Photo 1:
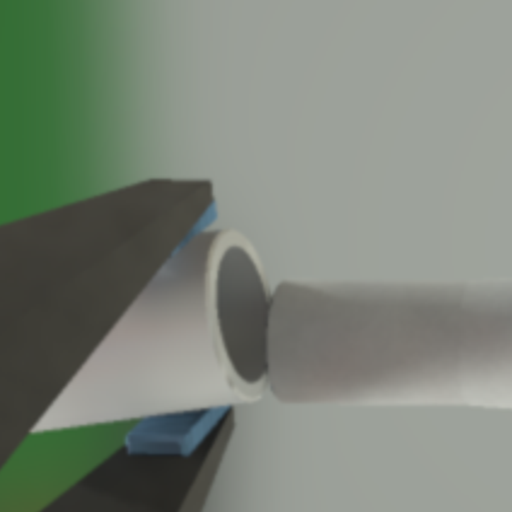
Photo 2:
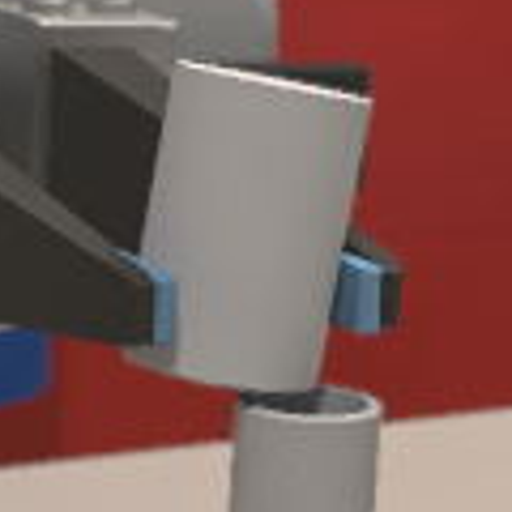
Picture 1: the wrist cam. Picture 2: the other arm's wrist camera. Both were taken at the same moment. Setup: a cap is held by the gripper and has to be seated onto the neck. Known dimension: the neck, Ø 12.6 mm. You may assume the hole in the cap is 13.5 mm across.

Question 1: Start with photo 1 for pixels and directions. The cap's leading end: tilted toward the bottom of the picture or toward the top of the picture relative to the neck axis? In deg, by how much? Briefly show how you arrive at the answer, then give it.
Leading end at (244, 314)
10 mm back along its center line: (145, 328)
If it were straight, that would be at (142, 313)
The difference has a component of 14.8 px toward the bottom of the picture
At about 10.32 px/mm, that's 14.8 / 10.32 = 1.4 mm
Its tail end leans asin(1.4 / 10) = 8° that way, so its leading end points toward the top of the picture
Final answer: Up, 8°

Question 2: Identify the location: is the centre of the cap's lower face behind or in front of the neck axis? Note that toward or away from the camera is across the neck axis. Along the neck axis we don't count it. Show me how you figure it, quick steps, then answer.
Photo 1: leading end at (244, 314), neck at (283, 341)
Photo 2: leading end at (218, 370), neck at (308, 400)
Let g be the gap along the axis, d the offset away from photo 1's camera, and s the offset downward in photo 1
s ≈ -2.6 mm
In photo 1 it looks 3.7 mm out along the axis: 0.96 g - 0.29 d = 3.7
In photo 2 it looks -8.0 mm across the axis (right is positive): 0.77 d + 0.64 s = -8.0
Solving: g = 1.4 mm, d = -8.2 mm
Final answer: In front

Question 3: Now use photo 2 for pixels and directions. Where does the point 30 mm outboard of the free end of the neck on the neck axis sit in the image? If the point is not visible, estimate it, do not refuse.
(332, 47)

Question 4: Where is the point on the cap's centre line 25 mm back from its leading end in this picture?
(273, 83)

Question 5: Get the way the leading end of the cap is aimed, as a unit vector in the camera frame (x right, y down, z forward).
[-0.20, 0.97, 0.17]

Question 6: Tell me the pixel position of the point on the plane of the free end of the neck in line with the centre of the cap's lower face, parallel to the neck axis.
(217, 386)

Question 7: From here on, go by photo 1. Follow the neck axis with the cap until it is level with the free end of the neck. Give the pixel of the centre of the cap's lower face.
(258, 314)
